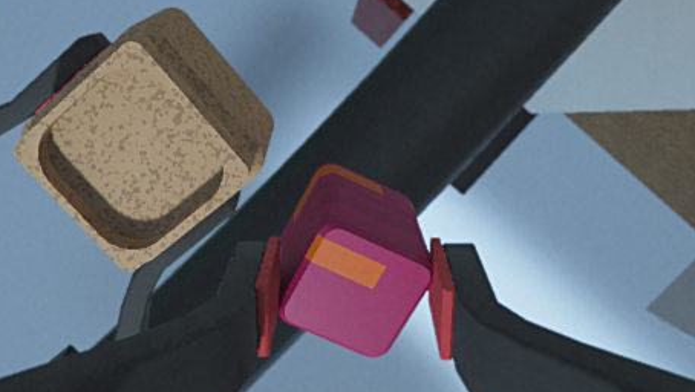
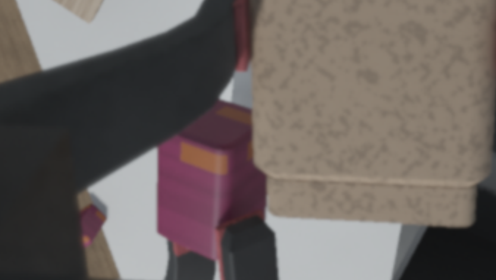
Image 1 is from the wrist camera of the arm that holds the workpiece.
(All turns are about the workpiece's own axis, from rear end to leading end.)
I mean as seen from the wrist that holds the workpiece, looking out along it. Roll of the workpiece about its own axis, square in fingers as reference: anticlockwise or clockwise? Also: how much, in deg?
clockwise, 28 degrees
